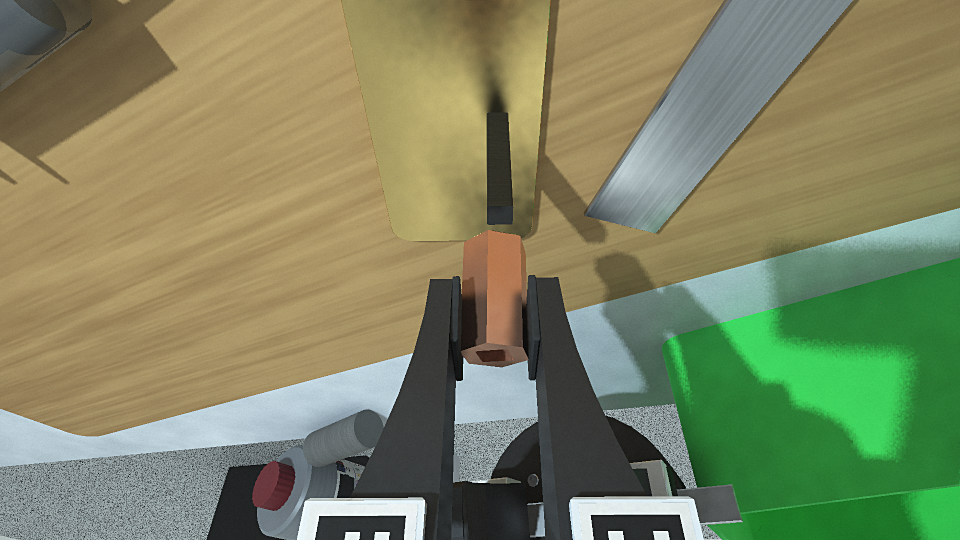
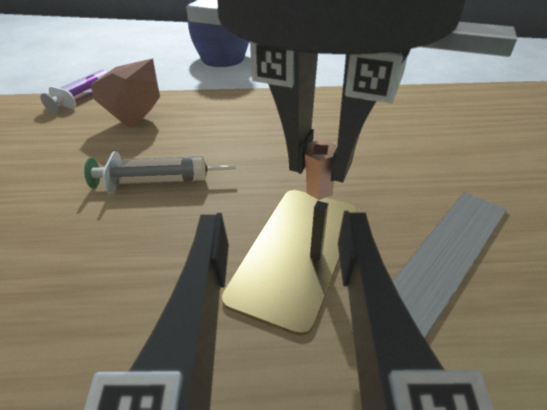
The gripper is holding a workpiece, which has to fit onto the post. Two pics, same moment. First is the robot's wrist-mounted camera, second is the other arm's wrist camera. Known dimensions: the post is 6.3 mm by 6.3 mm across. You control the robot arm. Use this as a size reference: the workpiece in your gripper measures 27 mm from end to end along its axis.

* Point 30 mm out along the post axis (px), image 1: (502,317)
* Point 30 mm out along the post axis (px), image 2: (326,157)
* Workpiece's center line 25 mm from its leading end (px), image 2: (320,152)
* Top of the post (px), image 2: (321,205)
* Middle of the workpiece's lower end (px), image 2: (320,189)
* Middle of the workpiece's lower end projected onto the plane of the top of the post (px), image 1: (494,215)
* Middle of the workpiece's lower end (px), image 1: (495,246)
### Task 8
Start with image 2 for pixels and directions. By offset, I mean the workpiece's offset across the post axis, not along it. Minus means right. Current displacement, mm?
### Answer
1.3 mm
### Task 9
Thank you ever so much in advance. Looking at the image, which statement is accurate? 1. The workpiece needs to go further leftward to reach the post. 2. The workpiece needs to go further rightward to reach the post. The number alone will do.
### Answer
2
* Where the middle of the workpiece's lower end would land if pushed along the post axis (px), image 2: (318,204)
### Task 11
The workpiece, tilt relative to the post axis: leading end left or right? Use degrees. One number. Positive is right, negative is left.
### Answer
+3
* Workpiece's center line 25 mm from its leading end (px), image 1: (494,348)
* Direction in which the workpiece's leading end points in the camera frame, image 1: [0.02, -0.87, 0.50]
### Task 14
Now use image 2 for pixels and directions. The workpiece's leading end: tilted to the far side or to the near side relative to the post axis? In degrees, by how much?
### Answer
Far side, 10 deg
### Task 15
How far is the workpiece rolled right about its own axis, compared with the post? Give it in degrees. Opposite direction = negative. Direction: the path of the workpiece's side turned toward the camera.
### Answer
+12
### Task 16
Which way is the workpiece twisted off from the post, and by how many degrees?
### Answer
Counterclockwise, 12°
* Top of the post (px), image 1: (499,215)
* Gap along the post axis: 10.3 mm
